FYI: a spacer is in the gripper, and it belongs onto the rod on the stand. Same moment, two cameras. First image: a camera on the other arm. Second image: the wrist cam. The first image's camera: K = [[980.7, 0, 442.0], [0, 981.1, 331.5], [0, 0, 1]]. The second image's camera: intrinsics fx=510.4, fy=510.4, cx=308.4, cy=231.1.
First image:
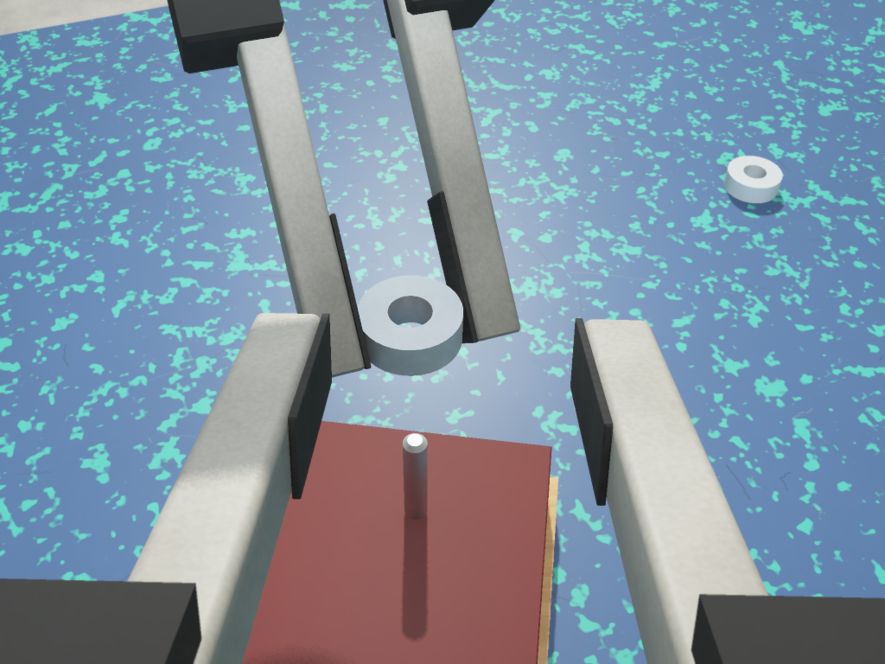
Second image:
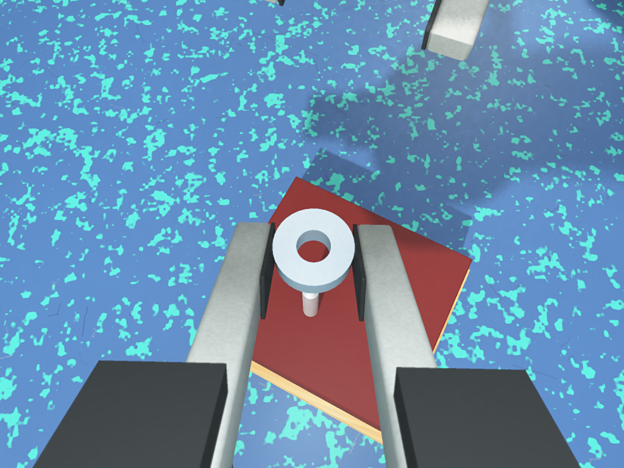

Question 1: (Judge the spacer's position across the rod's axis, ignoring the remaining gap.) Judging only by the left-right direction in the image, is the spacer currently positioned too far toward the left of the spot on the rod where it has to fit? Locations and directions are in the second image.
No

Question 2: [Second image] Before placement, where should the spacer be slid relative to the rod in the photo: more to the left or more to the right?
It should be slid more to the left.
